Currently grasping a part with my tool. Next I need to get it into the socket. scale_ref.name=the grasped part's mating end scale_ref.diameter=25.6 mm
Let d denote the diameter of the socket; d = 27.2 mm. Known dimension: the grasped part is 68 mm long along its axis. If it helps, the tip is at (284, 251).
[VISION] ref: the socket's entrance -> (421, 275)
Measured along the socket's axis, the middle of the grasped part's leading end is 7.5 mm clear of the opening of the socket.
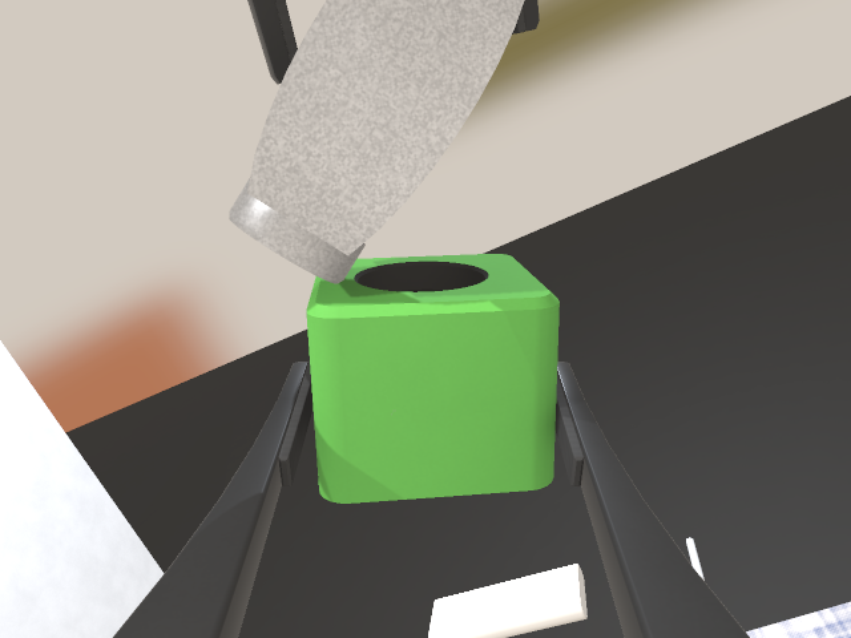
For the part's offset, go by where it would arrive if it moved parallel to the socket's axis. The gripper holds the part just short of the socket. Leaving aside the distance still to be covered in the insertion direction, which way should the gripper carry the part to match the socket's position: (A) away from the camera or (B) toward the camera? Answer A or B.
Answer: A
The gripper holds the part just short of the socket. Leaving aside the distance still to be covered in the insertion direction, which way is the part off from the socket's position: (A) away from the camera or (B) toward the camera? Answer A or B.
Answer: B
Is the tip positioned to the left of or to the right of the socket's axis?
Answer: Left
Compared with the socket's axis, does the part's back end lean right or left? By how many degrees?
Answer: Right, 35°
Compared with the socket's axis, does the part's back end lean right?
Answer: Yes
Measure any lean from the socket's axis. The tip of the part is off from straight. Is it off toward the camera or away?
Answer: toward
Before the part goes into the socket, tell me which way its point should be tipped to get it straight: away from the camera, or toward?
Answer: Away
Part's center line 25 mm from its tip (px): (351, 142)
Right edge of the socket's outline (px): (484, 272)
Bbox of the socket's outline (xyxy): [358, 262, 485, 291]
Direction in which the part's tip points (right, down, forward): [-0.53, 0.84, 0.05]
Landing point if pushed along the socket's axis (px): (287, 288)
